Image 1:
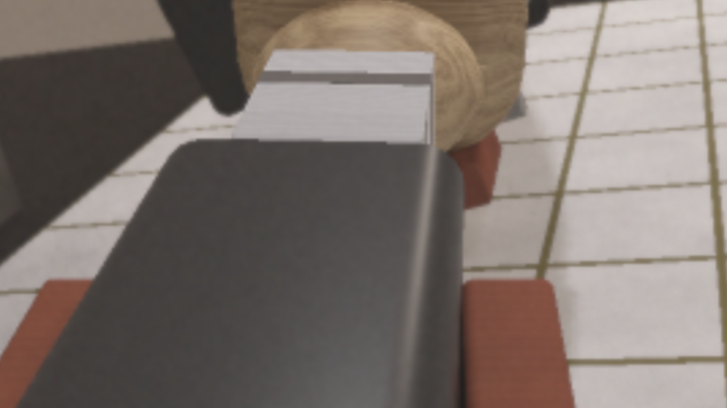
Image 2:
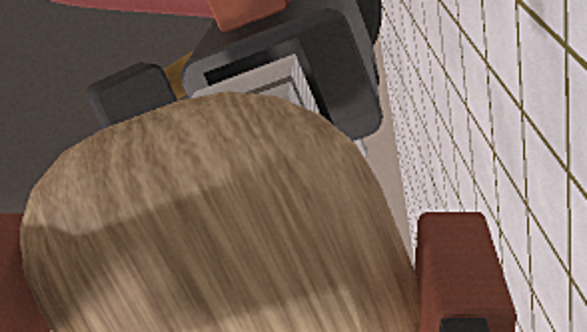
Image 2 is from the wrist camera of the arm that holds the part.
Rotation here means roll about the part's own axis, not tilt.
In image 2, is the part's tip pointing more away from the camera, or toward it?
Away
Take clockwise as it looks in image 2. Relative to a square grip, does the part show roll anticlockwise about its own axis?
Yes
